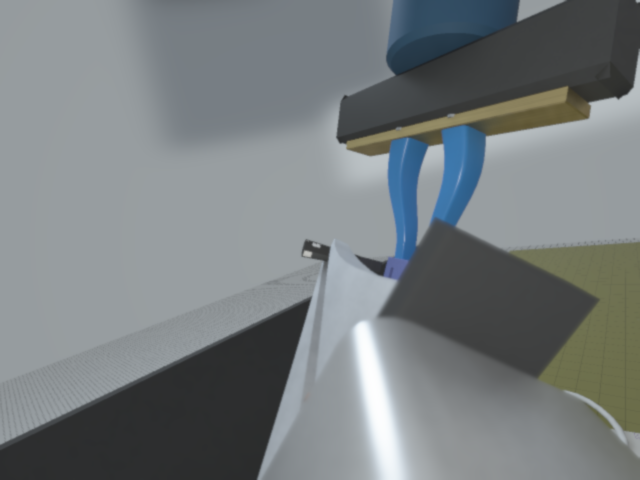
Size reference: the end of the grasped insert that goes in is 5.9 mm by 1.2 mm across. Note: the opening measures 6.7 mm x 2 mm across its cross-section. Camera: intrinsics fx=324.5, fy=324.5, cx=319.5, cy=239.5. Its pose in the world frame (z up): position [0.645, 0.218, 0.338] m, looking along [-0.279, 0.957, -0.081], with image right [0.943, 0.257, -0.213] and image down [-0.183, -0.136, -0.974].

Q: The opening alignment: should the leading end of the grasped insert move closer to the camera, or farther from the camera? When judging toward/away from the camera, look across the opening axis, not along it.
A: Closer
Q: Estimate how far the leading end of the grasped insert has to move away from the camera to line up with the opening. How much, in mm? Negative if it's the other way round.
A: -2.0
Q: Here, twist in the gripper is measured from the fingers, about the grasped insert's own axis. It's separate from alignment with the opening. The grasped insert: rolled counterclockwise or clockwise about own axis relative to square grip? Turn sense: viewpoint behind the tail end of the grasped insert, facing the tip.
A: Counterclockwise
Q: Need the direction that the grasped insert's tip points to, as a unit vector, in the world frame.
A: [0.74, 0.50, -0.46]
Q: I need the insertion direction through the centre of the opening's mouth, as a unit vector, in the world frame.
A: [0.56, 0.70, -0.45]
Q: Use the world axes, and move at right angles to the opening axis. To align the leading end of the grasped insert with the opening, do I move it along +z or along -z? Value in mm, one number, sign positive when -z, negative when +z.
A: 2.0
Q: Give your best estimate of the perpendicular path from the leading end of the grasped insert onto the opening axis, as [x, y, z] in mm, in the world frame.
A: [0.7, -1.8, -2.0]
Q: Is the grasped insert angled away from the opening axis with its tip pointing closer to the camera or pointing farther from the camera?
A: Closer
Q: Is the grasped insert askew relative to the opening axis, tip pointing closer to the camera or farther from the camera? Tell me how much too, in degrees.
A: Closer, 16 deg
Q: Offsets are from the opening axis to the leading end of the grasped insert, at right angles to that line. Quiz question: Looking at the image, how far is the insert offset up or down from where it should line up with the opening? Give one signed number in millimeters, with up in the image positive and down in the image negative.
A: +1.9 mm
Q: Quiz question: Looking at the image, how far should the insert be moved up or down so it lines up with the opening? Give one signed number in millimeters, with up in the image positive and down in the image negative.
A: -1.9 mm
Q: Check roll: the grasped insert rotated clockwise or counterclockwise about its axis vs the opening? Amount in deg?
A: Hard to tell from this view: somewhere between 5 deg clockwise and 24 deg counterclockwise. I'd look again from closer, or from another side.
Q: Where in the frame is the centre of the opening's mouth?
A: x=390, y=273
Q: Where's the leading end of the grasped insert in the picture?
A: x=380, y=267
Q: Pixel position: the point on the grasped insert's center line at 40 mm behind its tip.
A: x=310, y=249
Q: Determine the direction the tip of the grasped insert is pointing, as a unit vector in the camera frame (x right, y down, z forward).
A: [0.92, 0.24, 0.31]
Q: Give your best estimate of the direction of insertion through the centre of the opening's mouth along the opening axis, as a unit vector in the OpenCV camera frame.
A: [0.80, 0.24, 0.55]
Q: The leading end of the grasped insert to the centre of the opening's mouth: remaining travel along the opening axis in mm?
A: 6.3 mm
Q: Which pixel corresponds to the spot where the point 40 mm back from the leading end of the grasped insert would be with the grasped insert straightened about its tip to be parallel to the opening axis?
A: x=320, y=250
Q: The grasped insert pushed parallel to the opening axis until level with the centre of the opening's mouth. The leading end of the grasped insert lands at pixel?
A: x=388, y=269
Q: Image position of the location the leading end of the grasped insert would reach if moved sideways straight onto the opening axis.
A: x=382, y=271
